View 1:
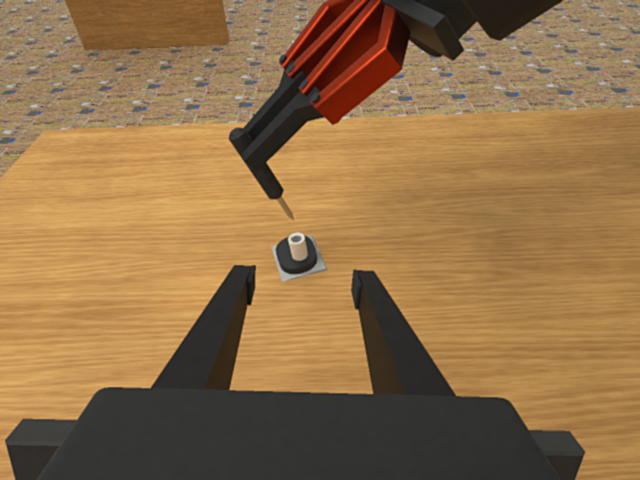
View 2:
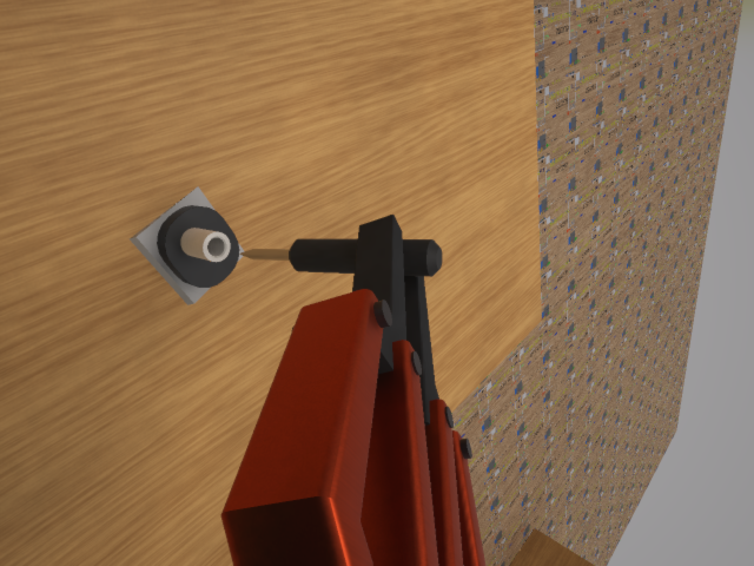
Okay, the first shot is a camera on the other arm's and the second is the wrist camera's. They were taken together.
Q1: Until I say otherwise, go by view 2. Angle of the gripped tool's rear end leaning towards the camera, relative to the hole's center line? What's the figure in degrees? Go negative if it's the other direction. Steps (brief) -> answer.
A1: Tip at [240, 253]
50 mm back along its center line: [386, 257]
If it were straight, that would be at [354, 279]
The difference has a component of 33.6 px farther from the camera
At about 2.48 px/mm, that's 33.6 / 2.48 = 13.5 mm
Its rear end leans asin(13.5 / 50) = 16° that way, so its tip points closer to the camera
=> -16

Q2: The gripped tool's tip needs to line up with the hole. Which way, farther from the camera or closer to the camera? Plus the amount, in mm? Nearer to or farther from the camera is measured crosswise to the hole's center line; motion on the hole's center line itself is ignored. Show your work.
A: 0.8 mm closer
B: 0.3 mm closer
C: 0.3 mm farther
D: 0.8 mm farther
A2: View 2: tip at [240, 253], hole at [216, 247]
View 1: tip at [293, 220], hole at [296, 238]
Let g be the gap along the axis, d the offset away from view 2's camera, and s the offset downward in view 2
s ≈ 0.5 mm
In view 2 it looks 7.3 mm out along the axis: 0.52 g + 0.85 d = 7.3
In view 1 it looks 0.9 mm across the axis (right is positive): -0.69 d + 0.73 s = 0.9
Solving: g = 15.3 mm, d = -0.8 mm
=> D

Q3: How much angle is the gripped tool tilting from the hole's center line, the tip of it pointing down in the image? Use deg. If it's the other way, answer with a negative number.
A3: 9

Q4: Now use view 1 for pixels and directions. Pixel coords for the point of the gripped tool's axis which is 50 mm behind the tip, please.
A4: [250, 154]

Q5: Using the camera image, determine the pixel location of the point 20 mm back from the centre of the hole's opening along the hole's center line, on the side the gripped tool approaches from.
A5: [291, 214]

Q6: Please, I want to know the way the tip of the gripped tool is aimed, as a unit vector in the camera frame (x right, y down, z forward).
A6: [0.42, 0.66, 0.62]

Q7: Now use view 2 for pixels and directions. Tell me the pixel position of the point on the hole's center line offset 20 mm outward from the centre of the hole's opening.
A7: [251, 254]

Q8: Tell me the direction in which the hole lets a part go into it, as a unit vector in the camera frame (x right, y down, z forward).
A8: [-0.75, -0.16, 0.64]

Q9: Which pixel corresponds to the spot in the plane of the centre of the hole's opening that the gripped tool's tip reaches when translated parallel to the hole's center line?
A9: [214, 248]

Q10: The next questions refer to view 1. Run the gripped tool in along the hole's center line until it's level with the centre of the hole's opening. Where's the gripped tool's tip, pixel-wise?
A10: [297, 238]
